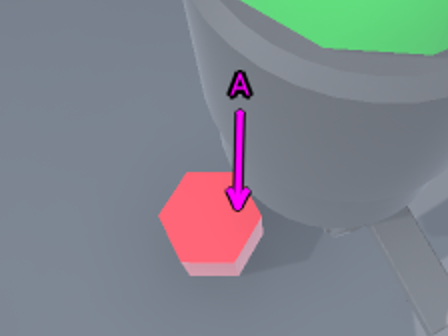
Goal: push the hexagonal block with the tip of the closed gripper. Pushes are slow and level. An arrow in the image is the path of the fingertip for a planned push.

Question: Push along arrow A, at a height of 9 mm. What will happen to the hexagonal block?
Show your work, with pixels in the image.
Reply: The push goes from [240, 112] to [237, 206].
In the image, it goes mostly down.
The center of mass is at [213, 225]. Projected to the push's height, it's at [214, 229].
The push's line passes right of the center of mass.
Pushing down, right of the center of mass, turns it clockwise.
Answer: It slides, and turns clockwise by about 35° (seen from above).
